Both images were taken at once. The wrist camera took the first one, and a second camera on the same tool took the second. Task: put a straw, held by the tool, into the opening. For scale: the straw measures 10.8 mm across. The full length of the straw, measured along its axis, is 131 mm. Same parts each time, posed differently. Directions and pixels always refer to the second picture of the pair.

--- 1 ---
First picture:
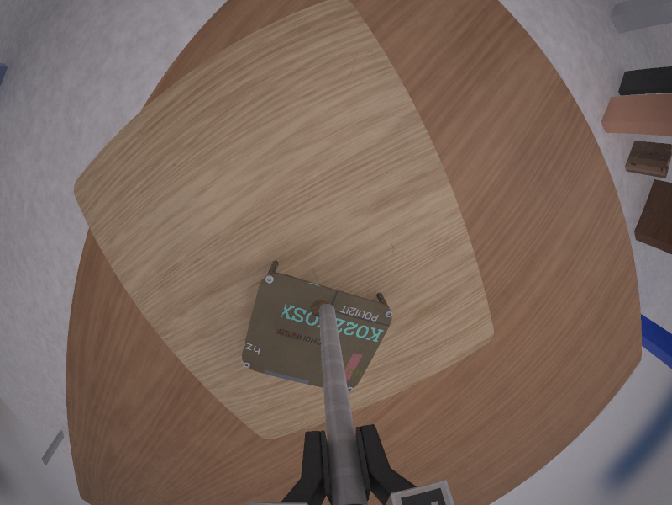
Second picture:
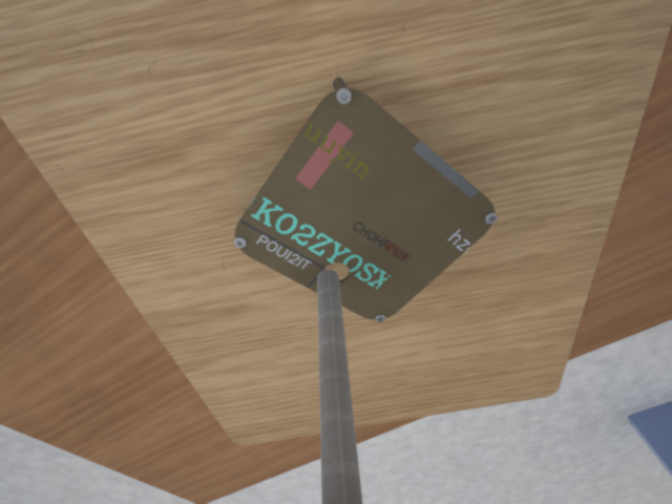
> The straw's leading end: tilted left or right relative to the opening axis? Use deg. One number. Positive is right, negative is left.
0
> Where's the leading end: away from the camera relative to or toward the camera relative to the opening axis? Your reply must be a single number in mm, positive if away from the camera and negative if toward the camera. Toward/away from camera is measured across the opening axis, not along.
-1
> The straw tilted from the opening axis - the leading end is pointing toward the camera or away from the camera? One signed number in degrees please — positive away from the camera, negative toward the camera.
0
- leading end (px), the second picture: (328,278)
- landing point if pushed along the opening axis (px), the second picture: (327,272)
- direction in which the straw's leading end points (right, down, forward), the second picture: [-0.06, -0.56, 0.83]
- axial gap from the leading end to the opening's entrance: 4 mm

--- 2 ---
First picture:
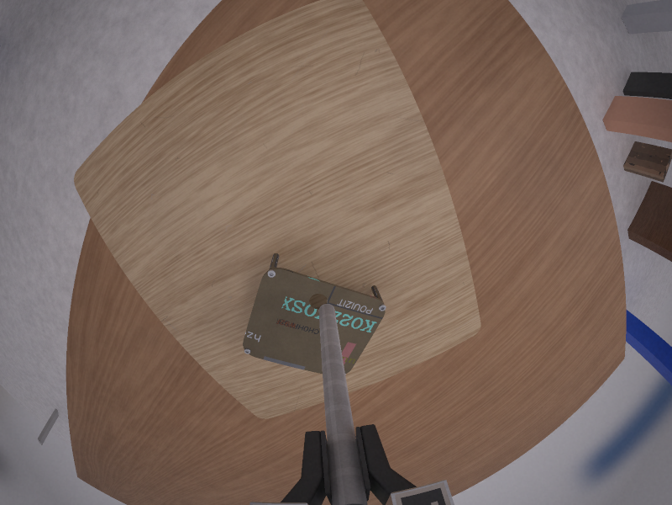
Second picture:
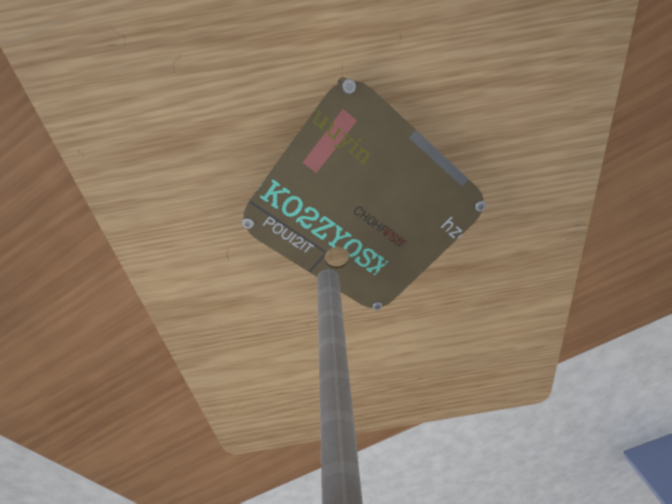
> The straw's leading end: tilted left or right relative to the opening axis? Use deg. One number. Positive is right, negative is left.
1
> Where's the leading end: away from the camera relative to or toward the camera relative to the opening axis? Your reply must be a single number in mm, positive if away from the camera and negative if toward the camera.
1
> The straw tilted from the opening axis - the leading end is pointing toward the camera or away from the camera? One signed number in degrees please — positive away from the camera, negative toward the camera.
-5
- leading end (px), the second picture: (328,278)
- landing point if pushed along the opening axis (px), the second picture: (326,260)
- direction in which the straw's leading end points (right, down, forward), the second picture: [-0.06, -0.56, 0.83]
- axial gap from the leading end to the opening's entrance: 17 mm

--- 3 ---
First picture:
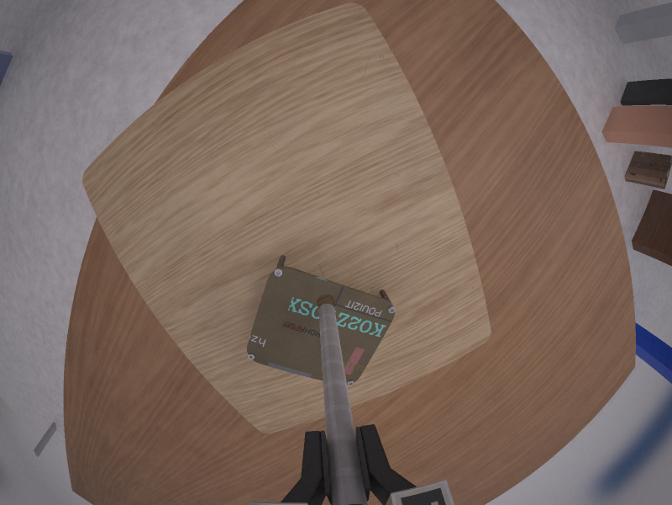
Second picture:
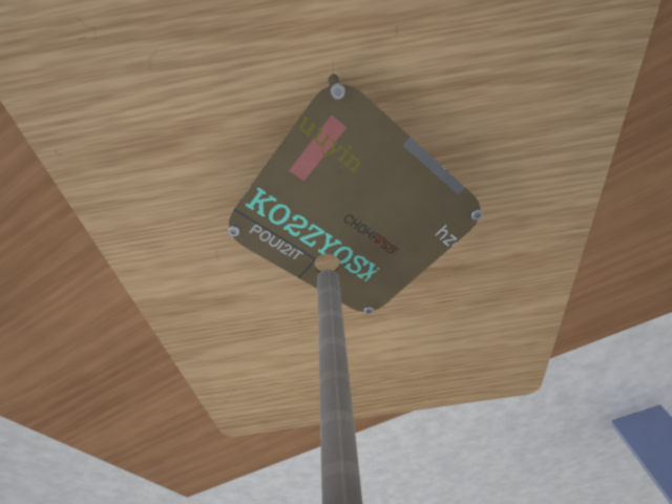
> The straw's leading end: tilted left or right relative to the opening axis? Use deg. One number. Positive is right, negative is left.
0
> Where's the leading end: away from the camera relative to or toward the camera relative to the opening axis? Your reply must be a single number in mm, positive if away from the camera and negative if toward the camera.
0
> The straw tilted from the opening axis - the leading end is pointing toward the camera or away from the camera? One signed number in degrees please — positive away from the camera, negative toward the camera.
0
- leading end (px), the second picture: (328,278)
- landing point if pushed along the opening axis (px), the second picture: (327,264)
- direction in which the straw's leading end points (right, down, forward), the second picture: [-0.06, -0.56, 0.83]
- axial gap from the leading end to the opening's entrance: 11 mm
